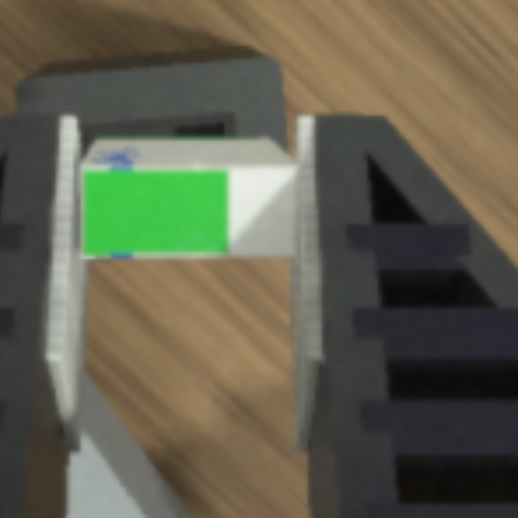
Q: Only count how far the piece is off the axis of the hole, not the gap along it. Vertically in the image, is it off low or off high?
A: High
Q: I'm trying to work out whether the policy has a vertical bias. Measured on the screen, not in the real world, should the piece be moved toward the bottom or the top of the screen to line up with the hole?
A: Bottom
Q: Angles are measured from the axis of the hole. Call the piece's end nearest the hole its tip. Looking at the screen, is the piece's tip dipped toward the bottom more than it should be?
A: Yes
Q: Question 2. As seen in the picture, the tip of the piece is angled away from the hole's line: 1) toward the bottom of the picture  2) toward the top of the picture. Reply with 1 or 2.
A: 1
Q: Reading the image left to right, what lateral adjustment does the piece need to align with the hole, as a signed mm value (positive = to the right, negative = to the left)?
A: -2.4 mm
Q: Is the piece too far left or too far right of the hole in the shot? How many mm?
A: Right, 2.4 mm
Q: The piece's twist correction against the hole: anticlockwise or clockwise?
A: The twist correction is anticlockwise.
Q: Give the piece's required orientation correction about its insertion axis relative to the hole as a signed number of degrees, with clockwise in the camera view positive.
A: -5°
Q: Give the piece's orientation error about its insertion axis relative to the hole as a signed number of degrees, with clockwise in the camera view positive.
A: 5°
